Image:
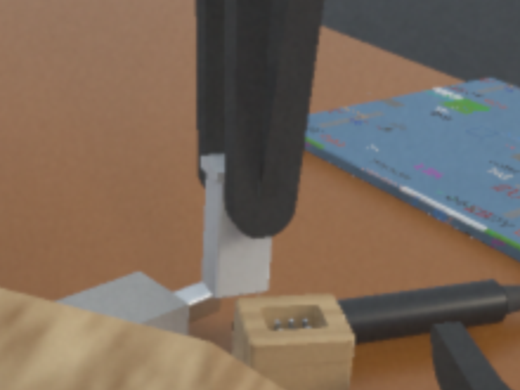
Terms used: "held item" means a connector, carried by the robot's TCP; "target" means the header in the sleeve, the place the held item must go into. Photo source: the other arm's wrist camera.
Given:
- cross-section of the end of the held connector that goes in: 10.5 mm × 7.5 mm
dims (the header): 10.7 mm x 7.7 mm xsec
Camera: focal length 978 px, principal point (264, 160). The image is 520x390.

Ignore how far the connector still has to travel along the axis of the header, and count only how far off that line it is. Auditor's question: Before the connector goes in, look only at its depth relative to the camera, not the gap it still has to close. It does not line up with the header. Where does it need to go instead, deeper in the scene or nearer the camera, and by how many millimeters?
Nearer the camera, 8.7 mm
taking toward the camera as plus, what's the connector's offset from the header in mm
-8.7 mm
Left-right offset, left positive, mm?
10.9 mm
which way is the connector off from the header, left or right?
left
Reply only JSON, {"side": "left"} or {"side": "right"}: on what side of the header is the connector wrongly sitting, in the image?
{"side": "left"}
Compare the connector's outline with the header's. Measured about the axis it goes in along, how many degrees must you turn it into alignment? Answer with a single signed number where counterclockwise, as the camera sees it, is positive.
-11 degrees
